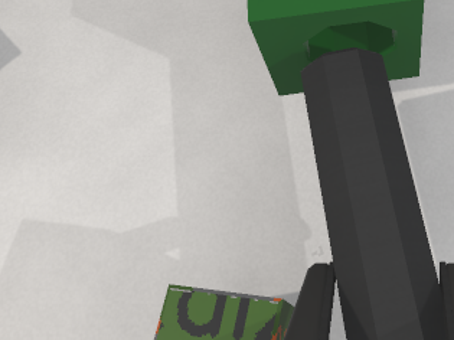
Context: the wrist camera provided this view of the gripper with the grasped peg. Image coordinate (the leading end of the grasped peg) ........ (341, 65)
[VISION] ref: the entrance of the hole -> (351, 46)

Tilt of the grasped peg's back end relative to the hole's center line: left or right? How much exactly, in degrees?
5° right
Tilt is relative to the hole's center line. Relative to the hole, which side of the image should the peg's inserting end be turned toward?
Right
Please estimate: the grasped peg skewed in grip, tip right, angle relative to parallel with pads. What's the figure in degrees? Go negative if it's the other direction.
-13
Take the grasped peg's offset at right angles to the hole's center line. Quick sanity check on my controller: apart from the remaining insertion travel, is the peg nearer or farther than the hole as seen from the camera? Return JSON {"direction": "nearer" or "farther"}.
{"direction": "farther"}
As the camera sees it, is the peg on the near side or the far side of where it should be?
the far side
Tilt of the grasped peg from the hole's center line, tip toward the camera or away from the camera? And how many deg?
0°
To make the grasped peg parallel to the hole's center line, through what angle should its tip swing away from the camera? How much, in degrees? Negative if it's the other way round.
0
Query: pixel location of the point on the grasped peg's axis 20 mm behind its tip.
(360, 157)
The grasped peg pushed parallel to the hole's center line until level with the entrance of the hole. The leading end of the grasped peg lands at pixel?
(340, 53)
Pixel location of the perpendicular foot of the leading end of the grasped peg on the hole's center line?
(353, 58)
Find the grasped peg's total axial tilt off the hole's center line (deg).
5
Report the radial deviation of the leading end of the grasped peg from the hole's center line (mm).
3.9
